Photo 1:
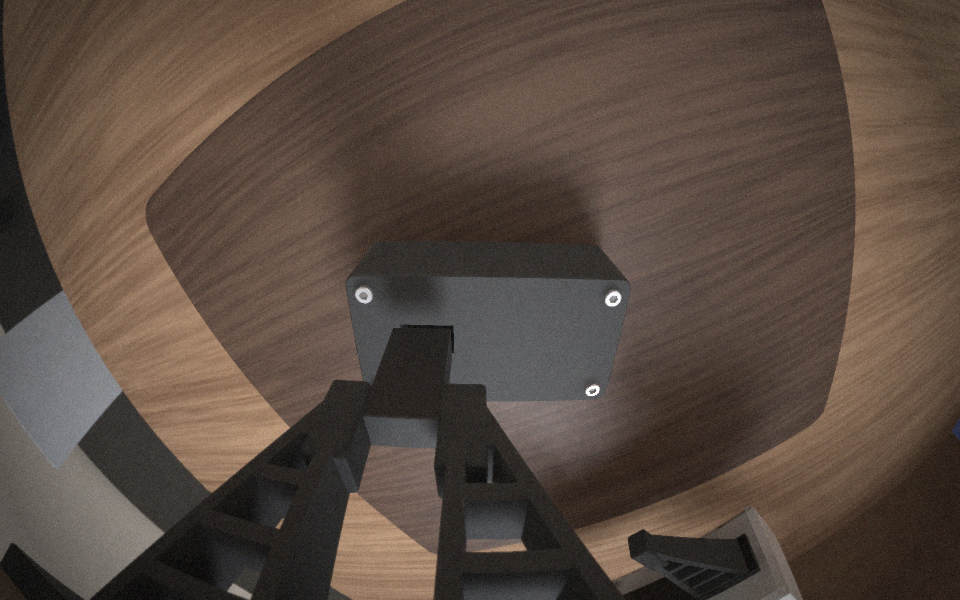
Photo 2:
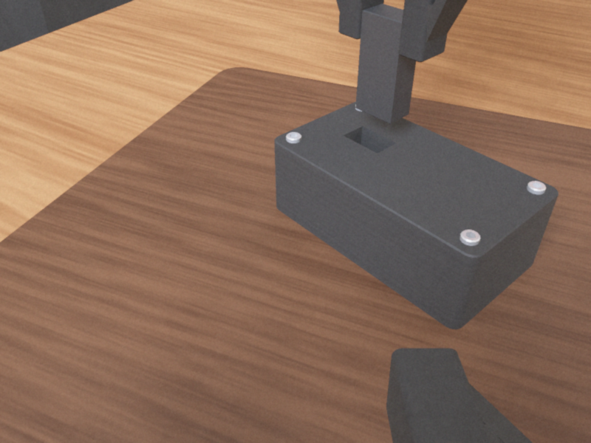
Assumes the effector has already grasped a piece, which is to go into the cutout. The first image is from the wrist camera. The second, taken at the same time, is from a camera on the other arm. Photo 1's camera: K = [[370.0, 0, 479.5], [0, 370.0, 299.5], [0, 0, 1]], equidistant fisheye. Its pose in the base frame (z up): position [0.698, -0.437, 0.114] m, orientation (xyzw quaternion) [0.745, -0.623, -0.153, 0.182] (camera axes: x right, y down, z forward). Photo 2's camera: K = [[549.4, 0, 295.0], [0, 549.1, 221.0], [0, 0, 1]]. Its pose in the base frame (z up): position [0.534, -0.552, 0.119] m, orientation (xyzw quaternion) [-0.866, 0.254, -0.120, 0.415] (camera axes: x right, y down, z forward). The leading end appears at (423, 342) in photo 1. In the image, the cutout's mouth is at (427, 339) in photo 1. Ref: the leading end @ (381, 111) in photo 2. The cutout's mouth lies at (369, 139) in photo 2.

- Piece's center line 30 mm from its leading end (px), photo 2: (391, 17)
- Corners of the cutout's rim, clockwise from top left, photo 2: (343, 135), (362, 126), (396, 143), (377, 153)

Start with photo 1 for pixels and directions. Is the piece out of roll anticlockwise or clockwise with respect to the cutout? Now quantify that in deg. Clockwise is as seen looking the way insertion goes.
Anticlockwise, 1 degree
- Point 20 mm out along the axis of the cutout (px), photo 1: (417, 385)
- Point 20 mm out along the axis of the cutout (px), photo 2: (375, 81)
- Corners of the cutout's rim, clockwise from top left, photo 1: (400, 324), (453, 325), (454, 353), (403, 351)
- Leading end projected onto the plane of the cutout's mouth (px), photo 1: (427, 325)
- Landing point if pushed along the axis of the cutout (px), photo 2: (379, 134)

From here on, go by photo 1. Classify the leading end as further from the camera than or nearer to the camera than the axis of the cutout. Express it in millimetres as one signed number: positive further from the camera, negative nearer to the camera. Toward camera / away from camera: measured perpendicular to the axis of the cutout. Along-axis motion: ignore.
-4.5

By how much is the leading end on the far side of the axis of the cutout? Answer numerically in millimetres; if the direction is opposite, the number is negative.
-4.5
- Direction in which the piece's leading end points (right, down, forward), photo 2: [0.00, 0.78, 0.63]
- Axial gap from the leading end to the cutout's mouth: 8.4 mm
